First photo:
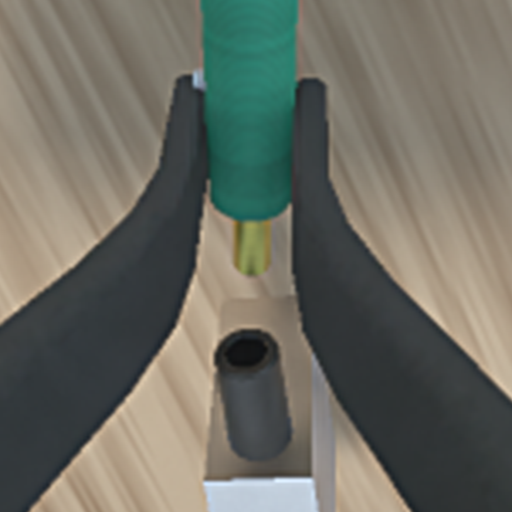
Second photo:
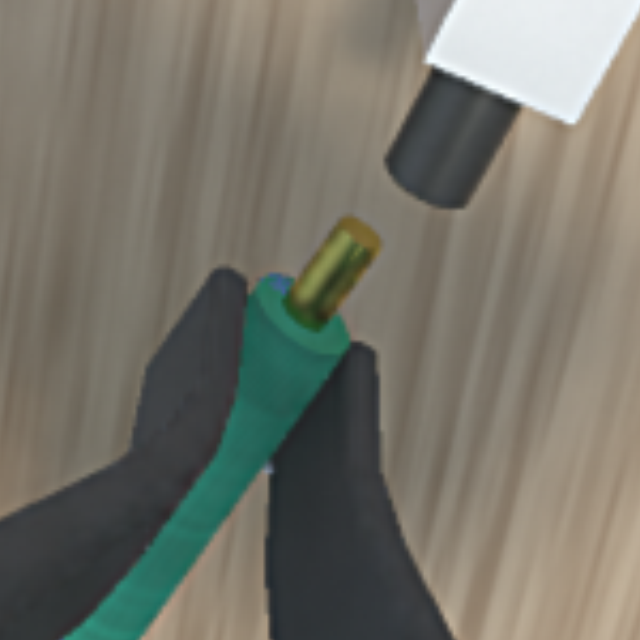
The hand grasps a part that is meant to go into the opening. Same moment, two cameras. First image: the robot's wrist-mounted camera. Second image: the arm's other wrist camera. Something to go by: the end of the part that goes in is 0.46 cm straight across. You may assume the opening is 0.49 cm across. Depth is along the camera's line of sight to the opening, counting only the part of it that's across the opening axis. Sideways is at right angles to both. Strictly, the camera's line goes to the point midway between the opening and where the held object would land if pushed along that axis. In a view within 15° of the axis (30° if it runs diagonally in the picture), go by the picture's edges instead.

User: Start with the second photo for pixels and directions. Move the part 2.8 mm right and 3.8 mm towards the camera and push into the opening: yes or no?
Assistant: No. Tilt the part's tail end 7.3° right, pivoting on its tip. Then make that move, and slide it straight in.
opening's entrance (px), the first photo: (245, 351)
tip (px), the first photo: (251, 263)
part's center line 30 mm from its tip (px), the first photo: (249, 45)
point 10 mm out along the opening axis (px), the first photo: (234, 283)
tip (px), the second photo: (361, 232)
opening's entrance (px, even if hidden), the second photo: (425, 183)
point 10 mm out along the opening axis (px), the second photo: (375, 276)
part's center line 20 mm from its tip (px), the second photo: (247, 391)
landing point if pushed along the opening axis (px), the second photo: (404, 151)
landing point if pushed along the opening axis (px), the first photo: (261, 322)

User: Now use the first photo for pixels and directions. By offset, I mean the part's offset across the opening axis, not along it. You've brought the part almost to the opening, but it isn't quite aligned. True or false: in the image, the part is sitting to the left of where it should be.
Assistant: False

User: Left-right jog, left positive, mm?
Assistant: 2.4 mm
